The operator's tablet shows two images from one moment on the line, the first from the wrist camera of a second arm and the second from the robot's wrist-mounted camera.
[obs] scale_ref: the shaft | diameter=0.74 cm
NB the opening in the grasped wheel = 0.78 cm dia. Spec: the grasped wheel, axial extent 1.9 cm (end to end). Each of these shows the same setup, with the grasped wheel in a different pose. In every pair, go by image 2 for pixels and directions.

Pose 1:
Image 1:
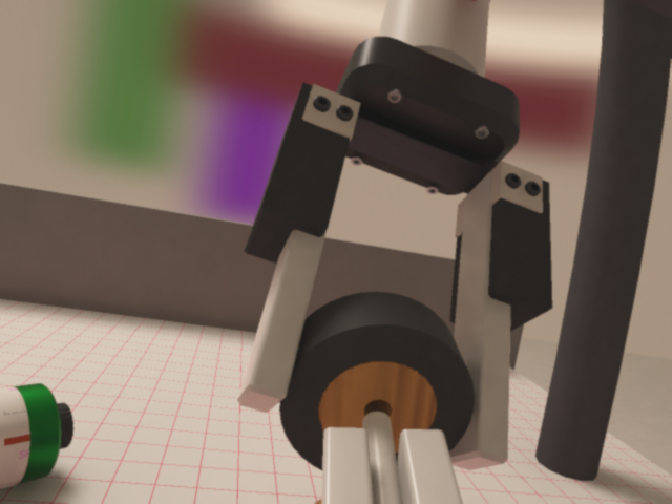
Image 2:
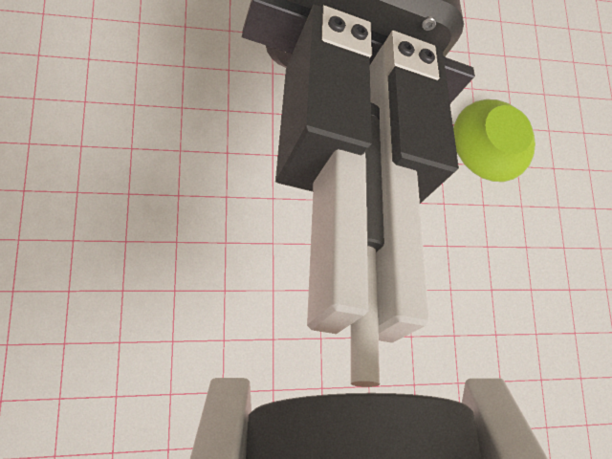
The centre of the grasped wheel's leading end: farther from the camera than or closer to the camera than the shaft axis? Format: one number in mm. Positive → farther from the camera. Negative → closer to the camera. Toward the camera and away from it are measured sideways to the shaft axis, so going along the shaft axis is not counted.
+1.2
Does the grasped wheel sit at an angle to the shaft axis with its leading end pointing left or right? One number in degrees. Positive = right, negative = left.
-3
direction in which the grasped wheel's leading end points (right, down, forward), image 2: [0.00, -0.87, 0.50]

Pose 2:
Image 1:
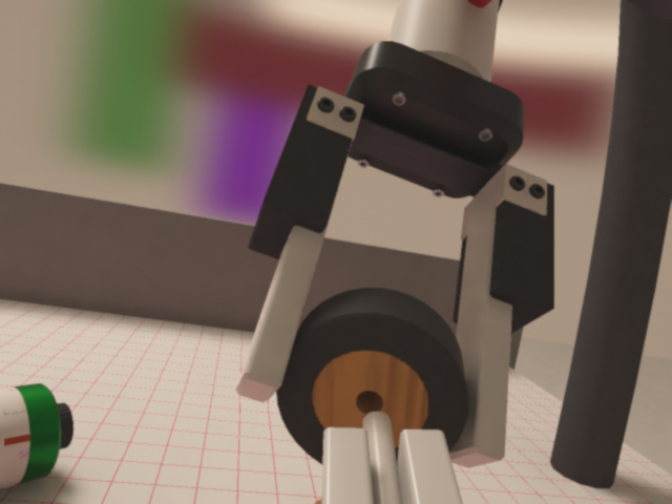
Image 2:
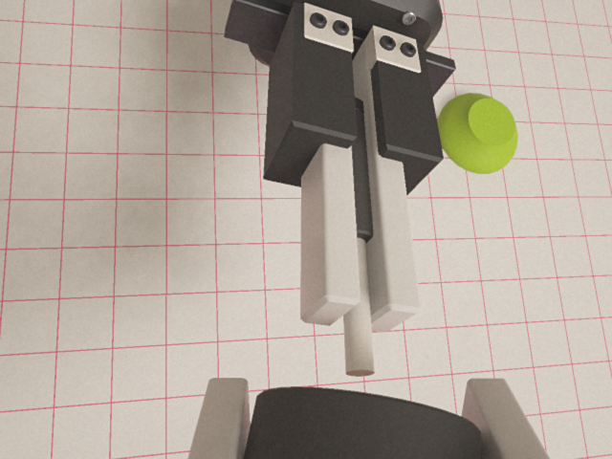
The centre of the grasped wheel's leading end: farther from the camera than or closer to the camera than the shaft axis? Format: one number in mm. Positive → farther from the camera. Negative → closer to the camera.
+1.6
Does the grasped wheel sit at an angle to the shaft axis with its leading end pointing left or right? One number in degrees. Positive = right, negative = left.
+9
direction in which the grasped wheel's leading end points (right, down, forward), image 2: [0.16, -0.86, 0.48]

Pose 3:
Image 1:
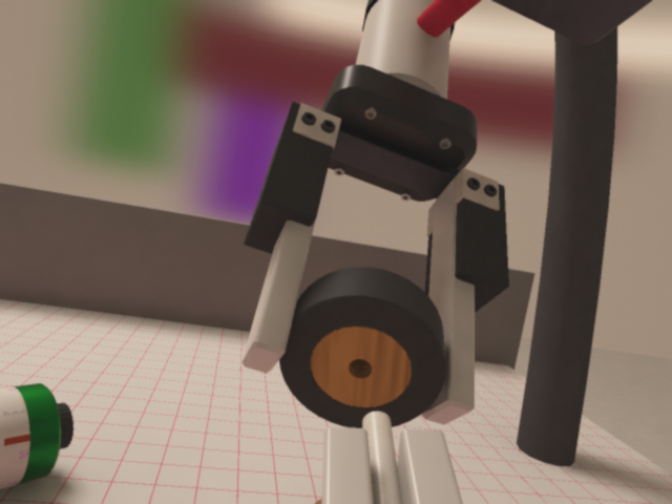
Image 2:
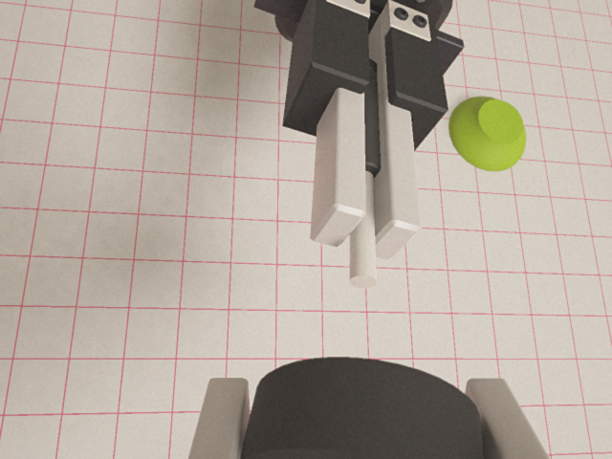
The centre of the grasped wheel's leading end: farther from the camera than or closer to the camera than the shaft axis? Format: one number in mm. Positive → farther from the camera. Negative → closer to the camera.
+5.9
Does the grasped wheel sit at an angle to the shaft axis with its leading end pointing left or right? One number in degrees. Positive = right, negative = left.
+5
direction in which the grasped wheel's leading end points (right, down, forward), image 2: [0.16, -0.74, 0.66]

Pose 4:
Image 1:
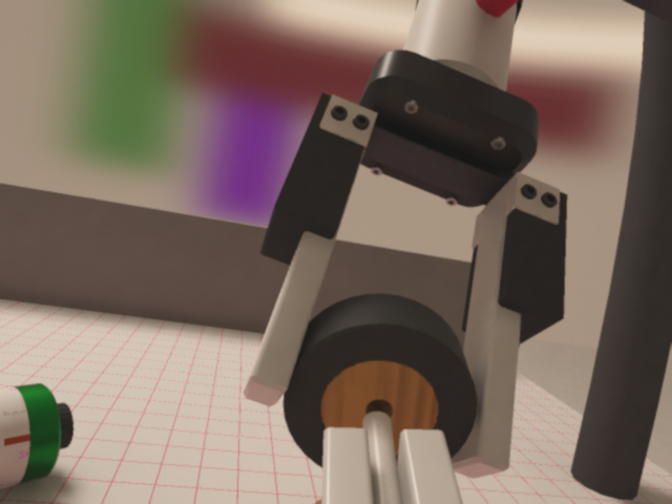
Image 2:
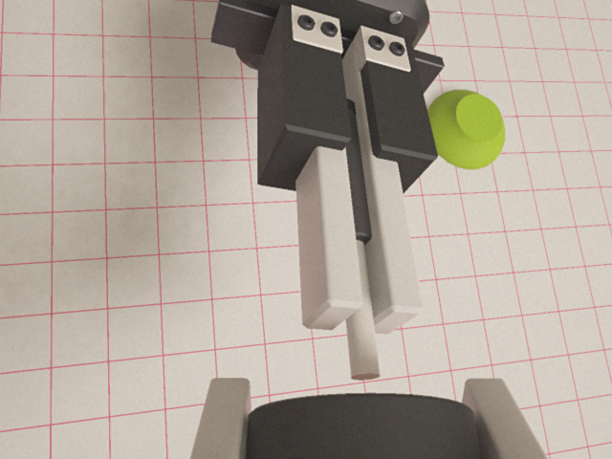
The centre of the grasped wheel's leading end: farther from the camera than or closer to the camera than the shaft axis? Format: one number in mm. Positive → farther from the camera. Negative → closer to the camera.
+1.9
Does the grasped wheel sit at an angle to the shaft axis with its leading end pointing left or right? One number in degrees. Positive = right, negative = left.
+3
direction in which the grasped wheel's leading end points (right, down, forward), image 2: [0.00, -0.87, 0.50]

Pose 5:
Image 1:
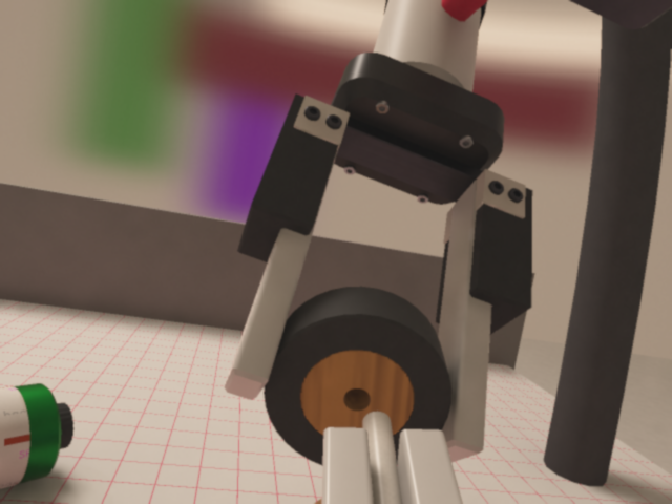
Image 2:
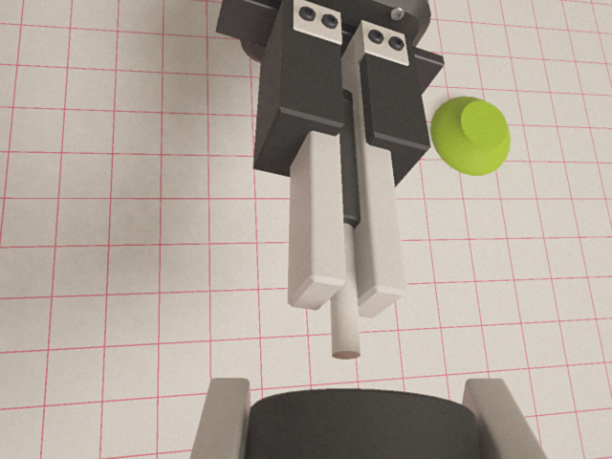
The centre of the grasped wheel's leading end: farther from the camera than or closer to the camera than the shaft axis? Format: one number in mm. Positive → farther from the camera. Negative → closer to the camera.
+4.6
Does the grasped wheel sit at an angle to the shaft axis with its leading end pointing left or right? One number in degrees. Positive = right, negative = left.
+3
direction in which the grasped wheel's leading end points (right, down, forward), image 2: [0.05, -0.85, 0.52]

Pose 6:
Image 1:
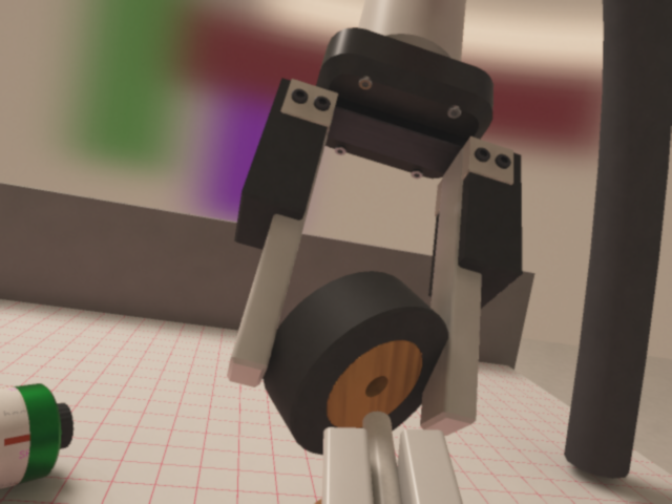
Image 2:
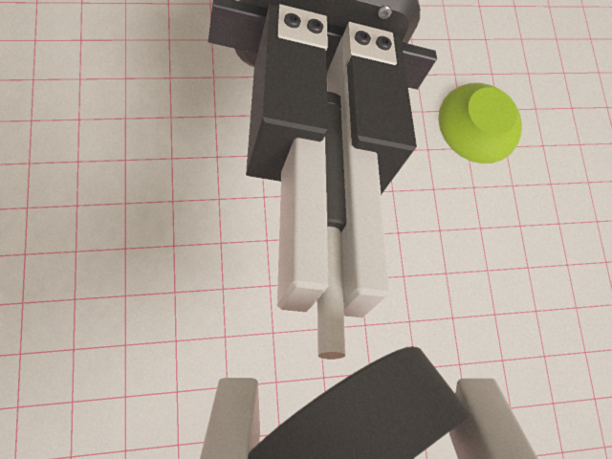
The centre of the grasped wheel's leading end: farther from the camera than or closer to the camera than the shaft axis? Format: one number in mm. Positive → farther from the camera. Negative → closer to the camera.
-1.3
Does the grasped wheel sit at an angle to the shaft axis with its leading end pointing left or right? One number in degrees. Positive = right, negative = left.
-32
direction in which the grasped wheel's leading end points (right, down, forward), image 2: [-0.53, -0.72, 0.45]
